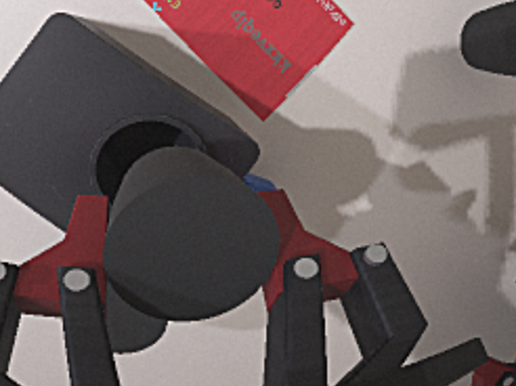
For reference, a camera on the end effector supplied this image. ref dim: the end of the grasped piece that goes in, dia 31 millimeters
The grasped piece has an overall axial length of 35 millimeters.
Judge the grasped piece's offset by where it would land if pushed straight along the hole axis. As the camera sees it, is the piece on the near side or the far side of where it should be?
the far side

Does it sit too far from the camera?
Yes.

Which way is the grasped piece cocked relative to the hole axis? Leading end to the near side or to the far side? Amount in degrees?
Near side, 1°
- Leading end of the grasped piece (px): [173, 194]
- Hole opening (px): [149, 170]
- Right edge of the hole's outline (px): [202, 164]
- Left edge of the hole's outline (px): [95, 174]
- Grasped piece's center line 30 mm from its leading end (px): [189, 243]
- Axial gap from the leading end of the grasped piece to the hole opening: 20 mm
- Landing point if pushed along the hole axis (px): [169, 173]
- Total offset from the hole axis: 6 mm
